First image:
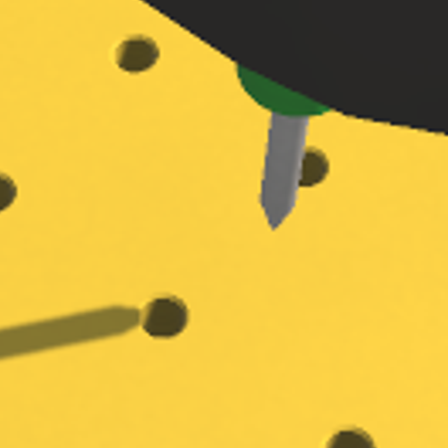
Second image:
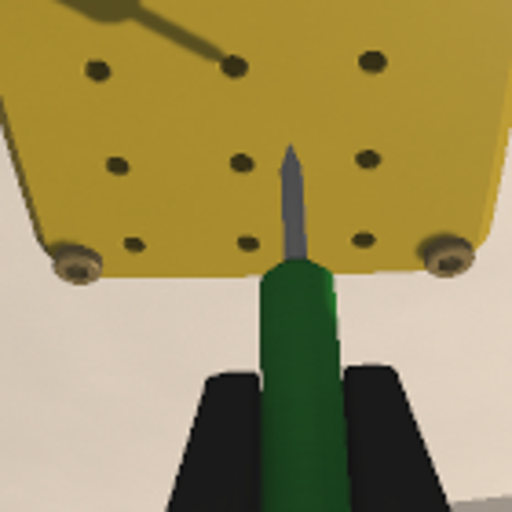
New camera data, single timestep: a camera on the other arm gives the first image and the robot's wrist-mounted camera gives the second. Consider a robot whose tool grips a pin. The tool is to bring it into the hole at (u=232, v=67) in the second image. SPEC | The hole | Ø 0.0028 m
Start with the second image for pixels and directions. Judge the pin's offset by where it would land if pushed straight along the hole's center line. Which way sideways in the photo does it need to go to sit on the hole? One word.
left
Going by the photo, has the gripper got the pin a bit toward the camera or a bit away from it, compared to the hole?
A bit away from the camera, 3.7 mm.
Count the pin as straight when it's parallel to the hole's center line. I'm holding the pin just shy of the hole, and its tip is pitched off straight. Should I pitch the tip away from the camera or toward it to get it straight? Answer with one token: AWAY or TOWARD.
AWAY
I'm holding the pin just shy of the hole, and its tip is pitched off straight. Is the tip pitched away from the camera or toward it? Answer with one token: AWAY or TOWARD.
TOWARD
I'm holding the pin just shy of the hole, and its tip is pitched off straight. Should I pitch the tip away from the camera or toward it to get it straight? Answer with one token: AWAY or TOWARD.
AWAY
